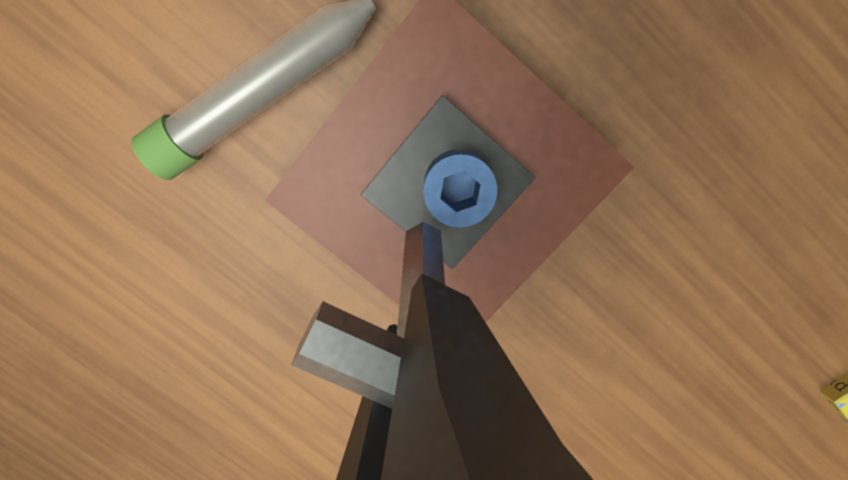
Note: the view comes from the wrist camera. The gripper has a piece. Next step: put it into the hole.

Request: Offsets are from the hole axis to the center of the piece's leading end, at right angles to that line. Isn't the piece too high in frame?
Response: No
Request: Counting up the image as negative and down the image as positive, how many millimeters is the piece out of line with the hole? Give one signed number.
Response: +10.9 mm
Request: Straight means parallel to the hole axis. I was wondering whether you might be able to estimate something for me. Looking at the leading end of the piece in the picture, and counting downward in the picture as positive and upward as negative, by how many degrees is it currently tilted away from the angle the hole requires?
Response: -8°
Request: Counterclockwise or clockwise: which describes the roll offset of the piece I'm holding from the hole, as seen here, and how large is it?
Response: Counterclockwise, 11°.
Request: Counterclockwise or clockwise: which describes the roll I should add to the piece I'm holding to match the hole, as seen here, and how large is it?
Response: Clockwise, 11°.
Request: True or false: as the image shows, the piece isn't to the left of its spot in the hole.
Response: False
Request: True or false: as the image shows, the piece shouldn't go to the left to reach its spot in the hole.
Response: True
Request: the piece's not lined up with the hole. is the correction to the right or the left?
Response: to the right
